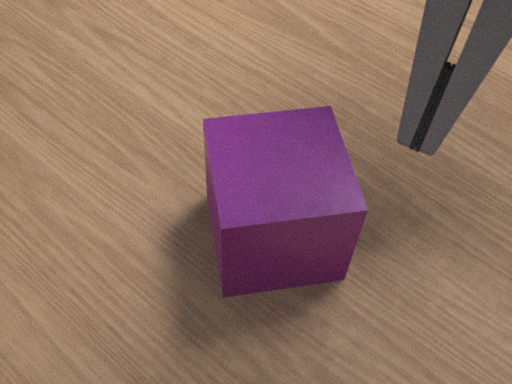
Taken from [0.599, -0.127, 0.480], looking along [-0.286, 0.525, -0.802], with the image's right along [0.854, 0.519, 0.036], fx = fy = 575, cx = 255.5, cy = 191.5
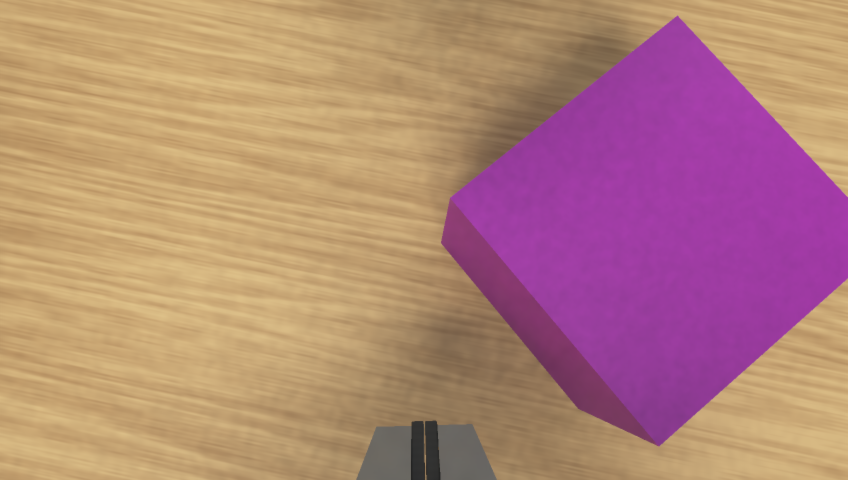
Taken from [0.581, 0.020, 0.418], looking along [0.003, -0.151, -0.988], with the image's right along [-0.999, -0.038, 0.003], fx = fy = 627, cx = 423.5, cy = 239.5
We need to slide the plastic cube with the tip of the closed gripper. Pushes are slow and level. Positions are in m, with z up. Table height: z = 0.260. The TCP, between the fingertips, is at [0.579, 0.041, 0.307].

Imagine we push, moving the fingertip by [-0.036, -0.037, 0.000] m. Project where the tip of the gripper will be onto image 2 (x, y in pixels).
[633, 252]

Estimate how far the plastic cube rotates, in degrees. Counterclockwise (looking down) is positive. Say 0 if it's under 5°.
0

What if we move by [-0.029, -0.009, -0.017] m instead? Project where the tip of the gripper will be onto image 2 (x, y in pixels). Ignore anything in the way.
[570, 403]

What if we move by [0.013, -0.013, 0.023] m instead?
[331, 390]
